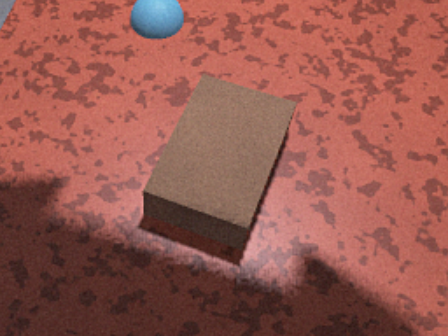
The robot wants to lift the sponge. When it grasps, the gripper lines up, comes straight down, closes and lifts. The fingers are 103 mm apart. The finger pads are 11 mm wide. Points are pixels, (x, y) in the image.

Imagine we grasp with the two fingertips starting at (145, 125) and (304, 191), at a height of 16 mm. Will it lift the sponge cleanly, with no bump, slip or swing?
Yes.
